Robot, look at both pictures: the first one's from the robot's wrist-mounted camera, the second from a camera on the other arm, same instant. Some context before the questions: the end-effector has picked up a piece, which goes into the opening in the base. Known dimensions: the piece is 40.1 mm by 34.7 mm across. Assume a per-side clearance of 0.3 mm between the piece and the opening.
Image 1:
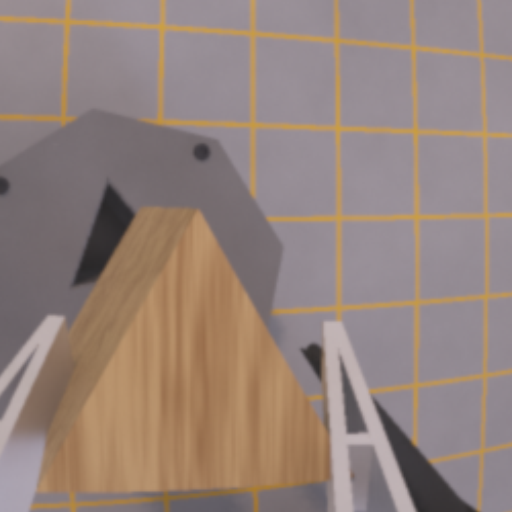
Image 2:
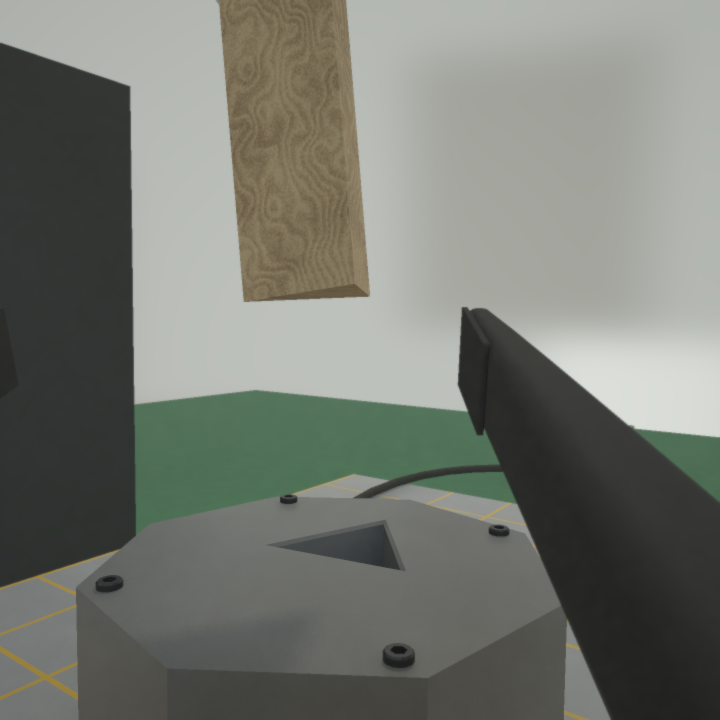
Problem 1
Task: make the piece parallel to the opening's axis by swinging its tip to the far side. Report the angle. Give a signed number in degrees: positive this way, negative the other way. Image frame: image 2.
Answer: 3.6
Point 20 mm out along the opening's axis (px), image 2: (352, 477)
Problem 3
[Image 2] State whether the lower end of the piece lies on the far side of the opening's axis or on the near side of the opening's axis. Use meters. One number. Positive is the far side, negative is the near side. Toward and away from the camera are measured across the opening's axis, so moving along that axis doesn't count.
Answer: -0.004
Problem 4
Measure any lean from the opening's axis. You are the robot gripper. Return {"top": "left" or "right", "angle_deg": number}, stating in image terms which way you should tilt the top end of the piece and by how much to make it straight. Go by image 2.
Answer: {"top": "right", "angle_deg": 5.1}
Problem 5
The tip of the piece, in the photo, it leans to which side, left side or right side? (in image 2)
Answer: right
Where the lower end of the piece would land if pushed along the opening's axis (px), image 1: (108, 269)
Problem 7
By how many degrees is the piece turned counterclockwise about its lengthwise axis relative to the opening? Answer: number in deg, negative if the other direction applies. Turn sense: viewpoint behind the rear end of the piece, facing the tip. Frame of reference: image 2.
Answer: -11.1
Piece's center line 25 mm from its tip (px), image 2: (315, 206)
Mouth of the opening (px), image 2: (352, 543)
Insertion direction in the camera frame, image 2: [-0.01, 1.00, 0.07]
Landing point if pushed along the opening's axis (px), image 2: (321, 548)
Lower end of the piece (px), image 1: (140, 290)
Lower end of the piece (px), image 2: (322, 294)
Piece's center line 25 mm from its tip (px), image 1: (146, 302)
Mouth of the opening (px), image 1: (119, 245)
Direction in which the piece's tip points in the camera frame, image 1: [-0.25, 0.07, 0.96]
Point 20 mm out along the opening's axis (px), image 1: (127, 248)
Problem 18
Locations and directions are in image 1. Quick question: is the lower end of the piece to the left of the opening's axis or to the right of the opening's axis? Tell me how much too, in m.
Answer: 0.004 m left
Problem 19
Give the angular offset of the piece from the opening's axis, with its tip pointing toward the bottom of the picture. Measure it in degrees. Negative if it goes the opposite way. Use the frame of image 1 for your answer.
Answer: -0.3
